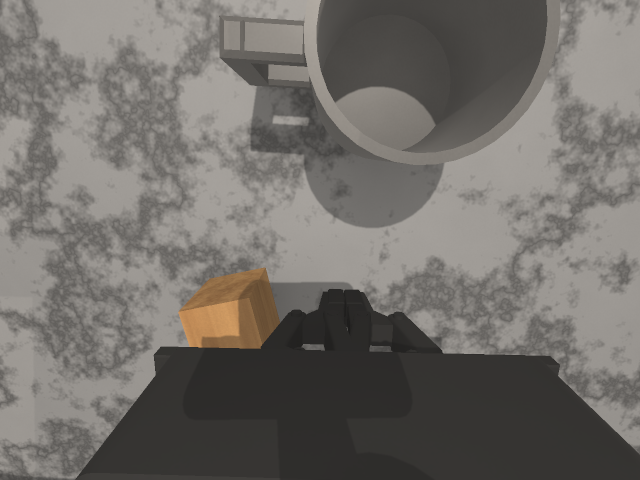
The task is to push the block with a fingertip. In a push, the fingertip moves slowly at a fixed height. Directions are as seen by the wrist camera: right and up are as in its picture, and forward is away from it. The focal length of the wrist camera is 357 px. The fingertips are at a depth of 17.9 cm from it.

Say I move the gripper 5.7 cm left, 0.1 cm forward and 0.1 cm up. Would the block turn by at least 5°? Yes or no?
Yes
